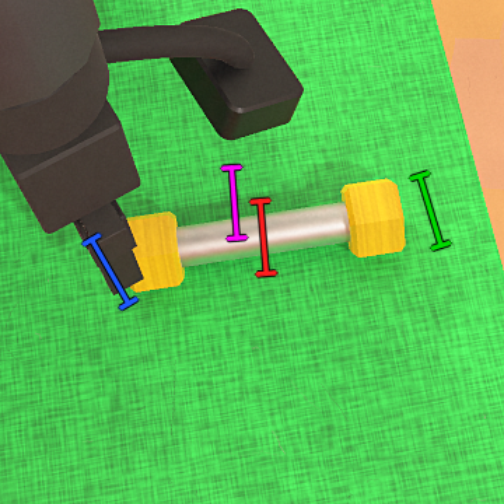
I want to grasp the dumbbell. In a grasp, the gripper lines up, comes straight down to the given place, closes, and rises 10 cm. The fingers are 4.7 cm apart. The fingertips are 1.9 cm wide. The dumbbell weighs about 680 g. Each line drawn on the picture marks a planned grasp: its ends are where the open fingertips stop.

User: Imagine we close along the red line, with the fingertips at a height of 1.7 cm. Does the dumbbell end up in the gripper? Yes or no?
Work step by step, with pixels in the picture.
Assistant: Open fingertips: (260, 201) and (266, 273)
Way in: clear.
The fingers overlap it by 1.5 cm from their tips.
Width at the pads: 2.4 cm
Once gripped, the pads press on it head-on.
Weight: about 680 g
Center of mass: (263, 234), 0.0 cm horizontally from the middle of where it's gripped
The pads can hold that.
Answer: Yes
